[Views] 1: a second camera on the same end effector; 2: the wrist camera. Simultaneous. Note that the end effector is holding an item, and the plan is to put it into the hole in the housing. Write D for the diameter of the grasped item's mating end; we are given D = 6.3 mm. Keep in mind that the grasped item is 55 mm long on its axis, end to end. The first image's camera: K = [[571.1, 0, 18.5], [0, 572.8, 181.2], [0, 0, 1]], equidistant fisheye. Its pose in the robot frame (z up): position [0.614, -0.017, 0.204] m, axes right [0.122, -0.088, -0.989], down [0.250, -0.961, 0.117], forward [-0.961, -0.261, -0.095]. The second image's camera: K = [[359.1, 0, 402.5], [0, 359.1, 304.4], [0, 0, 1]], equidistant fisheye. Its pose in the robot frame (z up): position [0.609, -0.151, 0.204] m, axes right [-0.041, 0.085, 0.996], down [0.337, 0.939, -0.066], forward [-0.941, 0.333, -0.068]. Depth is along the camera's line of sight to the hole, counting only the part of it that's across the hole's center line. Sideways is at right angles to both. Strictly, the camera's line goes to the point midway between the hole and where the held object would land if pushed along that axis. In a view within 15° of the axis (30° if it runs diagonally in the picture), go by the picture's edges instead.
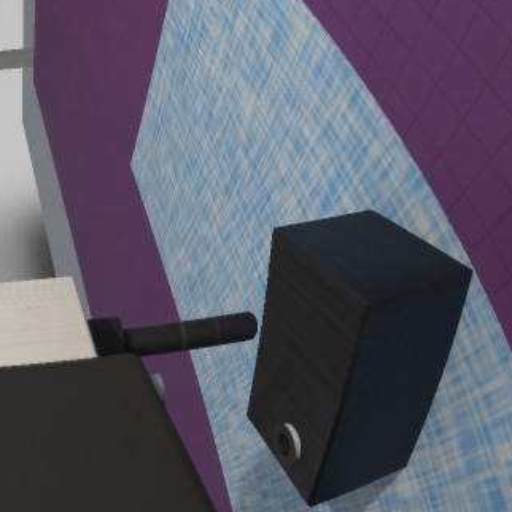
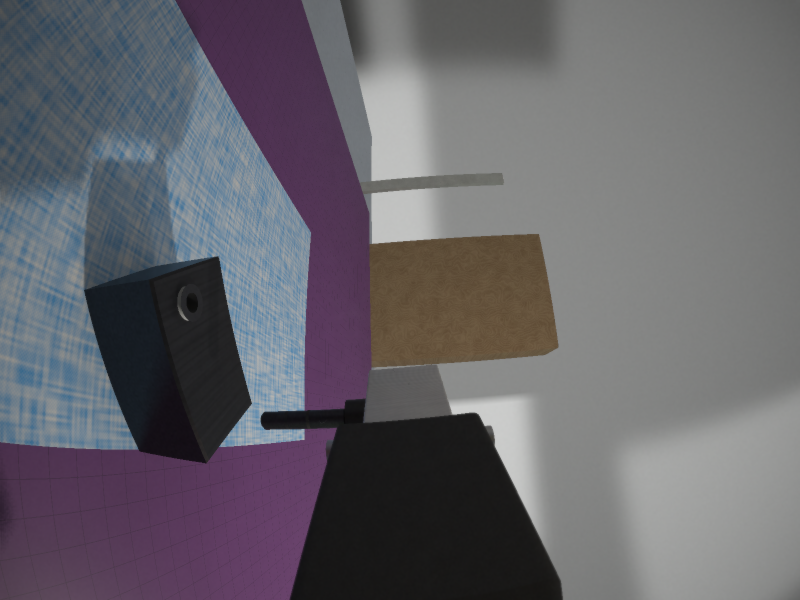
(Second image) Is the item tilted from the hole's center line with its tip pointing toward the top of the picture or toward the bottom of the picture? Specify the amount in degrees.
2° down
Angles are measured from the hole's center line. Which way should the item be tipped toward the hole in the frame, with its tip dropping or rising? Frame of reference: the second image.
rising
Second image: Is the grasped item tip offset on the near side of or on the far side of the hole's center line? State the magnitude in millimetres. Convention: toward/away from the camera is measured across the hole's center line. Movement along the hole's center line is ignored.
17.7 mm to the far side
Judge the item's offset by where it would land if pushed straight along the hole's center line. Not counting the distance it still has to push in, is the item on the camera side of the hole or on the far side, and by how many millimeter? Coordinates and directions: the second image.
On the far side, 17.7 mm.
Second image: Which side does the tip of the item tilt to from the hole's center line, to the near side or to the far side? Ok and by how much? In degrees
4° to the near side
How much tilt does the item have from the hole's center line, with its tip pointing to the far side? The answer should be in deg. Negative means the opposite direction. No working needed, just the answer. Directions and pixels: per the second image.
-4
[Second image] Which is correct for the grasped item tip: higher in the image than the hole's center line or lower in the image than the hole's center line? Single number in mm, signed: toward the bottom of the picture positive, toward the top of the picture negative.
39.3
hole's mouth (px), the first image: (284,444)
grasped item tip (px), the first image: (253,324)
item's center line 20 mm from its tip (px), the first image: (166,338)
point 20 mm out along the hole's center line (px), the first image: (217,464)
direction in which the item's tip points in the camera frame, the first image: [1.00, -0.09, 0.01]
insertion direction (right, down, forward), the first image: [0.99, -0.12, 0.10]
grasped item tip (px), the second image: (263,420)
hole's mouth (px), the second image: (192,302)
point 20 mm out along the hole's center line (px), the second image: (243,298)
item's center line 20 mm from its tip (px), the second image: (318,419)
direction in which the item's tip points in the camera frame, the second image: [-1.00, 0.09, -0.01]
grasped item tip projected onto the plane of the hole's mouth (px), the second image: (223,418)
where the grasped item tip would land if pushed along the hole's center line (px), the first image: (314,309)
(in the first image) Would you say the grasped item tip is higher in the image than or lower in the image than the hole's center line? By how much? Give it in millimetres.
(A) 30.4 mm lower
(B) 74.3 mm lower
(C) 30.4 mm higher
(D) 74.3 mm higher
C
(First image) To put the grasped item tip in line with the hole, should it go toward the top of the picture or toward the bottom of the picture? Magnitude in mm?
30.4 mm down
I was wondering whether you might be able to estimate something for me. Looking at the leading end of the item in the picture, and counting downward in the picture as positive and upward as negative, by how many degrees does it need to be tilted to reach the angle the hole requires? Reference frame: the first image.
-4°
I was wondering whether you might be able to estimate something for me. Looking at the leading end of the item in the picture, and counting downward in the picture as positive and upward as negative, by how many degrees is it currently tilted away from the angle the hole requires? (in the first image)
+4°
